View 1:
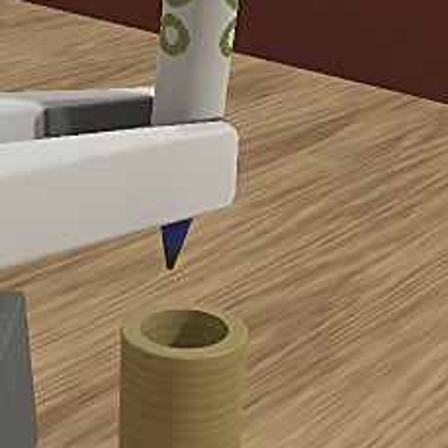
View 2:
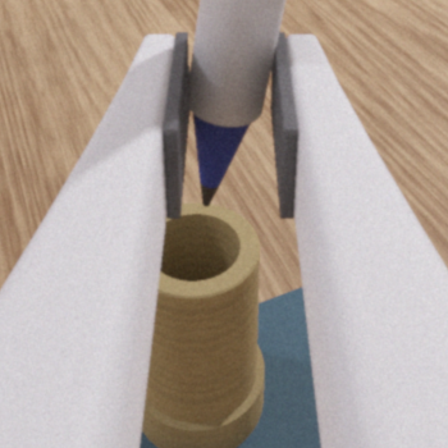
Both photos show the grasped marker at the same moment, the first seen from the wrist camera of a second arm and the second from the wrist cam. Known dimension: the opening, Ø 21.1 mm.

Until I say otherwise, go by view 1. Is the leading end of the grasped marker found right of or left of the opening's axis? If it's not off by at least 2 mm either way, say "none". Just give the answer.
Left

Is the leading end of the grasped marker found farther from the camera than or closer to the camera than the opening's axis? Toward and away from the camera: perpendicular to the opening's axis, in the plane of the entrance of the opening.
Closer

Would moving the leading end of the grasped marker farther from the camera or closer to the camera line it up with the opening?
Farther

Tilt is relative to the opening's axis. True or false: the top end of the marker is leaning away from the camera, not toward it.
False

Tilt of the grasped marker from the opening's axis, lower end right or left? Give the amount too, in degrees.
Left, 4.1°

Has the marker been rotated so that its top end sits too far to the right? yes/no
yes
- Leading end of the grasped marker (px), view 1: (169, 268)
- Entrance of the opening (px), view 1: (184, 328)
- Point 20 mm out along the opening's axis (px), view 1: (187, 249)
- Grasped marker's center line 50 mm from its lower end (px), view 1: (193, 62)
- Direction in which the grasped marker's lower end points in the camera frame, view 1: [-0.14, 0.84, 0.53]
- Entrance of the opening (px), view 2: (194, 245)
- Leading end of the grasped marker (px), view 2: (206, 204)
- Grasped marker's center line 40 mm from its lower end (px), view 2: (236, 38)
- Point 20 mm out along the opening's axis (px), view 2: (192, 176)
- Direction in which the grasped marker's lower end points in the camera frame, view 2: [-0.15, 0.87, 0.47]
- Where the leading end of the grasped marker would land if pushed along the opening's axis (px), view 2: (207, 266)
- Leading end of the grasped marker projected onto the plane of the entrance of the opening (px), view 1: (167, 339)
